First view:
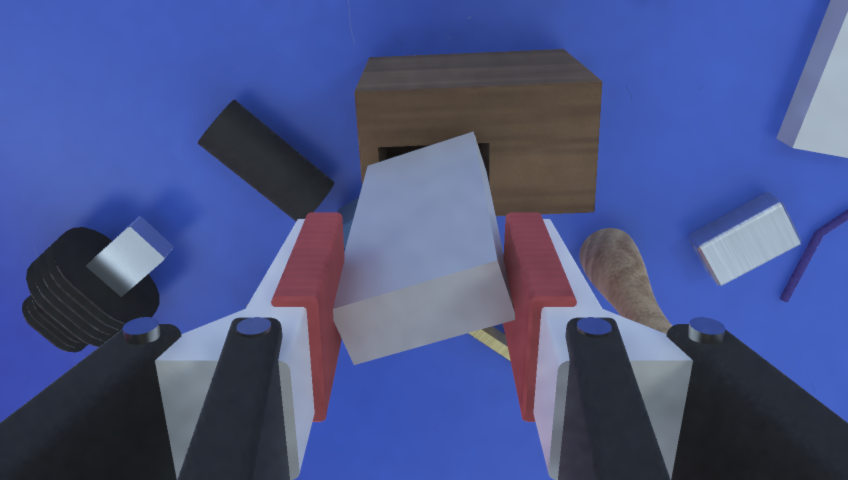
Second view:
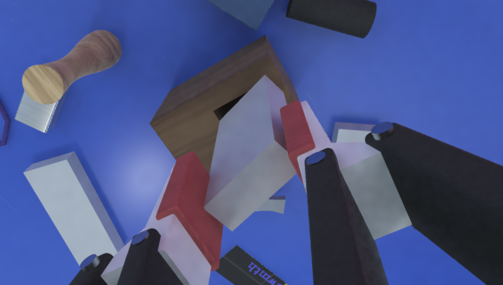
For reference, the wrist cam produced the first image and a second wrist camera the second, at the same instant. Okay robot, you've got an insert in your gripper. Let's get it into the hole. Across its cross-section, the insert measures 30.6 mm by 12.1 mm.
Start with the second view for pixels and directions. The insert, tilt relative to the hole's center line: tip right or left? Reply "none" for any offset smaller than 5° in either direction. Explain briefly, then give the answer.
Tip at [251, 106]
50 mm back along its center line: [251, 149]
If it were straight, that would be at [251, 151]
The difference has a component of 0.6 px right
At about 2.79 px/mm, that's 0.6 / 2.79 = 0.2 mm
Its tail end leans asin(0.2 / 50) = 0° that way
So: none
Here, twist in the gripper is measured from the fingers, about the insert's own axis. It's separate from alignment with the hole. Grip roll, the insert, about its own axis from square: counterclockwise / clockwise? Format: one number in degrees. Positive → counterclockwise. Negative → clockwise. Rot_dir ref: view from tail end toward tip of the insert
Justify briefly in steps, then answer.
Across its tip, its midline runs from [241, 98] to [260, 115]
Square in the fingers, that would run from [245, 95] to [257, 117]
So it's rolled about 19° counterclockwise
So: 19
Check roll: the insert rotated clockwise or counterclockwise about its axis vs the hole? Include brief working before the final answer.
Across its tip, its midline runs from [241, 98] to [260, 115]
Matched to the hole, that would run from [244, 95] to [257, 117]
So it's rolled about 16° counterclockwise
So: counterclockwise
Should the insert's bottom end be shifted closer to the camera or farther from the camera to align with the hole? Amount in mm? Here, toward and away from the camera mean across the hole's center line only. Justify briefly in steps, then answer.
The second view: tip at [251, 106], hole at [247, 106]
The first view: tip at [427, 168], hole at [434, 166]
Let g be the gap along the axis, d the offset away from the second view's camera, and s the offset to the right in the second view
s ≈ 1.9 mm
In the second view it looks 0.1 mm out along the axis: 0.32 g + 0.95 d - 0.01 s = 0.1
In the first view it looks 0.6 mm out along the axis: 0.31 g - 0.81 d - 0.49 s = 0.6
Solving: g = 2.8 mm, d = -0.8 mm
So: 0.8 mm farther
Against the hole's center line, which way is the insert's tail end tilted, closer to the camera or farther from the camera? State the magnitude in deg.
1° closer
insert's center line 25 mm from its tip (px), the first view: [426, 202]
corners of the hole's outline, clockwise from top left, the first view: [377, 147], [489, 142], [489, 185], [380, 189]
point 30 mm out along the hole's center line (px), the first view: [436, 204]
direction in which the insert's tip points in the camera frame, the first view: [0.01, -0.42, 0.91]
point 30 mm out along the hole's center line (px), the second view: [246, 130]
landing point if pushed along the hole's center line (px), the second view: [251, 104]
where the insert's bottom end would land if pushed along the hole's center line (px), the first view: [427, 165]
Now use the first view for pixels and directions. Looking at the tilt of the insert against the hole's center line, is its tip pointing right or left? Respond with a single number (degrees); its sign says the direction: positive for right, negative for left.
1
